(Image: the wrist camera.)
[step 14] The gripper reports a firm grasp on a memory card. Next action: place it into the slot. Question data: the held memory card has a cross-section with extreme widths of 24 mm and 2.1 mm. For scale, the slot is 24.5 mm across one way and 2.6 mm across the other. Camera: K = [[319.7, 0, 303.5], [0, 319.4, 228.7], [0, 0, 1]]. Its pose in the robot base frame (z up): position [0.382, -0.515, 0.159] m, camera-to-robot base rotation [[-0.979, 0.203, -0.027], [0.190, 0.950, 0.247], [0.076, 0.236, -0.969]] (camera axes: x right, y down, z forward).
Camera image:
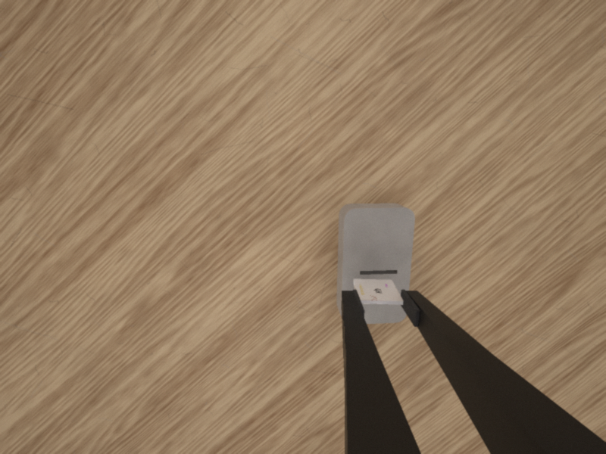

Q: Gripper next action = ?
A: Tilt the memory card's rear end 8° right, pivoting on its leading end. Shift the memory card 4.9 mm right and 4.1 mm up in the image. Then guide it straight in.

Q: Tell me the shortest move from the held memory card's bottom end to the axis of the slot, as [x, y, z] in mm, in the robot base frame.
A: [-5.6, -3.1, 0.0]

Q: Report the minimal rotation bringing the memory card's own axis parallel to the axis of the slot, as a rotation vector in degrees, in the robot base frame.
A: [-3, -8, 0]

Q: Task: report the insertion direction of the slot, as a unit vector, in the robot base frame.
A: [0.00, 0.00, -1.00]

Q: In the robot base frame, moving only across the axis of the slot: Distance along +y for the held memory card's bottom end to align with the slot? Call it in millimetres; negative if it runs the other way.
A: -3.1

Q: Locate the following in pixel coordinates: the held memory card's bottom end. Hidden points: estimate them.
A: (372, 280)

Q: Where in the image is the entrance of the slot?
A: (378, 272)

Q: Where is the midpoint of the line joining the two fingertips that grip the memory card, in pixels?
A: (378, 296)

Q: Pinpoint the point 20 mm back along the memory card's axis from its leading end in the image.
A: (377, 293)

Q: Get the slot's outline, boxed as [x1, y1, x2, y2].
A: [359, 270, 397, 274]

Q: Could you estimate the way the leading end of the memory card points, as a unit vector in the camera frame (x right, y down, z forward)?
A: [0.07, -0.21, 0.98]

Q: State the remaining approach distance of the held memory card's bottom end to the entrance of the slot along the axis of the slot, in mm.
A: 3.5 mm

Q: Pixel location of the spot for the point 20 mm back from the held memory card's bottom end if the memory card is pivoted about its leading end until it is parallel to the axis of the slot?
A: (382, 294)

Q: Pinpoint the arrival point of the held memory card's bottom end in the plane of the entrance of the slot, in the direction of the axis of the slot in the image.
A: (370, 278)
